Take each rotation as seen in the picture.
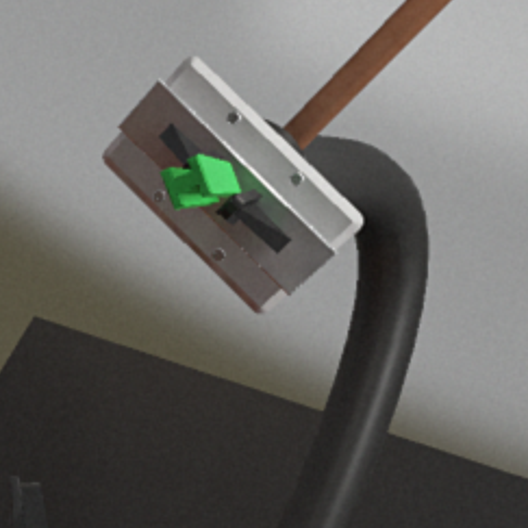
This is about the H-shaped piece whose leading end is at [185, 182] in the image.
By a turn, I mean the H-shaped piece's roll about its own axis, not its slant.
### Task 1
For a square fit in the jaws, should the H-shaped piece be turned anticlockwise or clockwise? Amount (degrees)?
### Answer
anticlockwise, 23°
